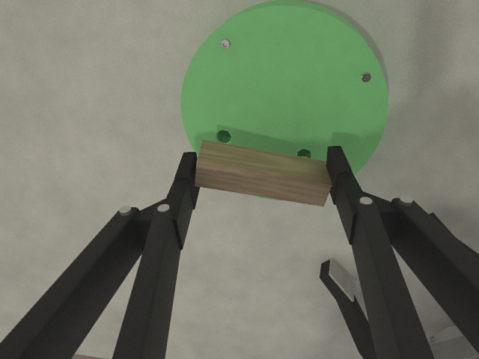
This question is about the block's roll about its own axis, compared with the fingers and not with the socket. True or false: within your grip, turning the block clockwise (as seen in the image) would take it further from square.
True

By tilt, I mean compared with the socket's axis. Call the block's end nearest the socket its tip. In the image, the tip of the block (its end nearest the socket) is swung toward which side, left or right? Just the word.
left

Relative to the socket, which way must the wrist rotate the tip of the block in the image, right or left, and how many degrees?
Right, 7 degrees
